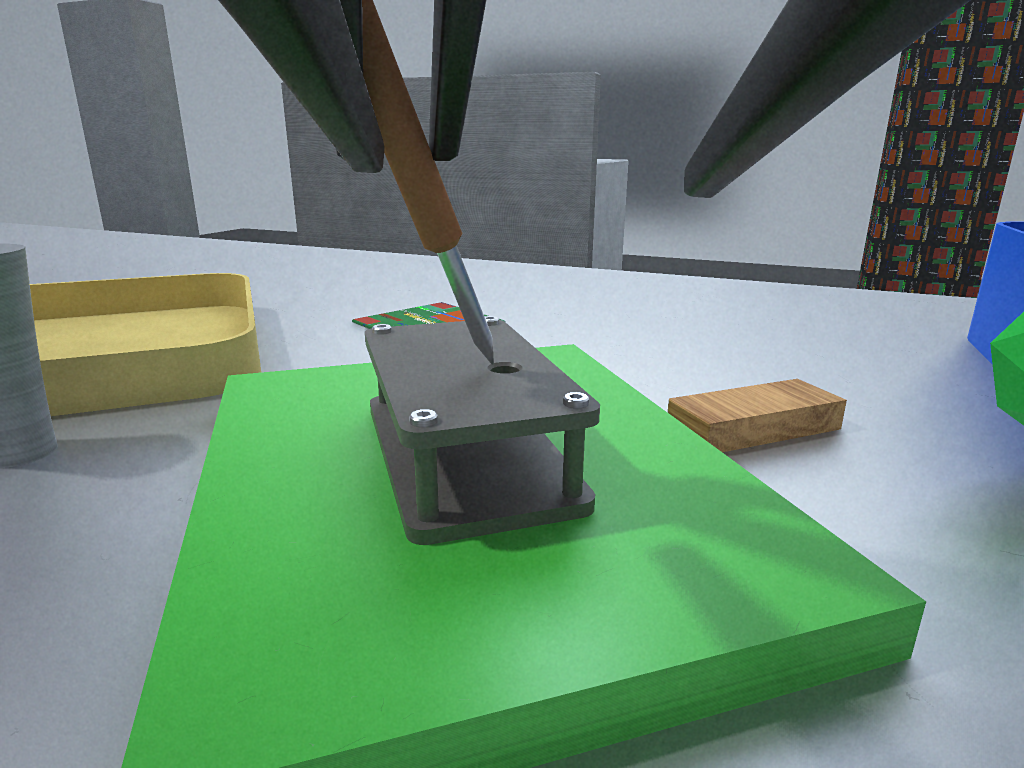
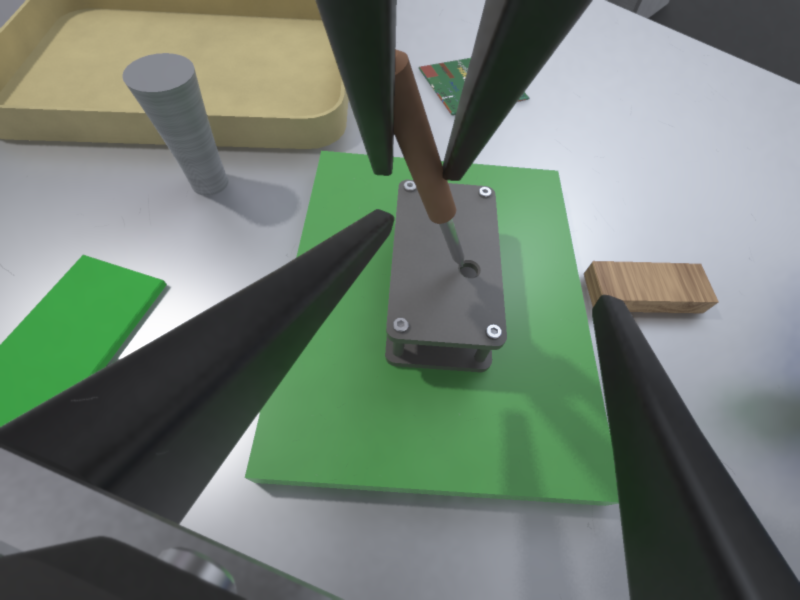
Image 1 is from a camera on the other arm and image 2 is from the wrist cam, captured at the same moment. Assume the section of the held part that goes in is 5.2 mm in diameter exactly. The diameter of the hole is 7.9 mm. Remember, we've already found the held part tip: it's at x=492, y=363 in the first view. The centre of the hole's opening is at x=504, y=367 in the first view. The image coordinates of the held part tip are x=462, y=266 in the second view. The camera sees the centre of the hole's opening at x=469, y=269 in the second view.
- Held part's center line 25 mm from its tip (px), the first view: x=459, y=281
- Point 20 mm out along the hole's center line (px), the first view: x=505, y=295
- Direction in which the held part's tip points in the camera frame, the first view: [0.32, 0.82, 0.48]
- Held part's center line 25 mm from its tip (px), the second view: x=449, y=231
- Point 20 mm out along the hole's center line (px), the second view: x=479, y=239
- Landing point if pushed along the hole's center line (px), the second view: x=461, y=268
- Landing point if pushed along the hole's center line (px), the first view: x=492, y=368
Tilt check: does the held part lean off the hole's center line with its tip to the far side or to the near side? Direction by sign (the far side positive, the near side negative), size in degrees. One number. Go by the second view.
9.4
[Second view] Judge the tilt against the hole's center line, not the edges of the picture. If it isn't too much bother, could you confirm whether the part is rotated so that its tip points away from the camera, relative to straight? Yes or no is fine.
Yes
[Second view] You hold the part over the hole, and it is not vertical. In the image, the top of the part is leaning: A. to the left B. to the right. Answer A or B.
A
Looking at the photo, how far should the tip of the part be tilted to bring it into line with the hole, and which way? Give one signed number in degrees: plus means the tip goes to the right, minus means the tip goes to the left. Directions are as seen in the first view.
-19.1°
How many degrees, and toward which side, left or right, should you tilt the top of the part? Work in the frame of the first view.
19.1 degrees, right
